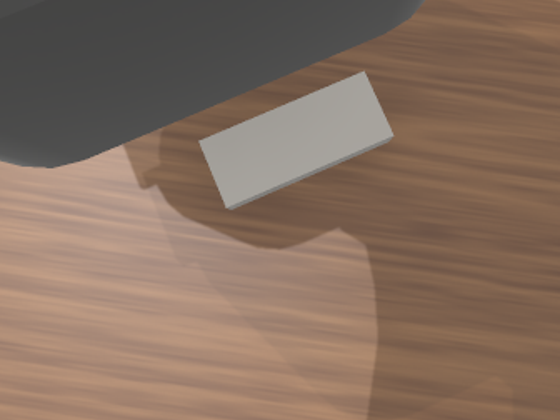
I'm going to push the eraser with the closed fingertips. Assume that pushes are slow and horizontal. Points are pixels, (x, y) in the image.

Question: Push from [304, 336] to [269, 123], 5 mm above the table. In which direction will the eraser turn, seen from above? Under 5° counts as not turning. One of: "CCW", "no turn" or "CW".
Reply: CW
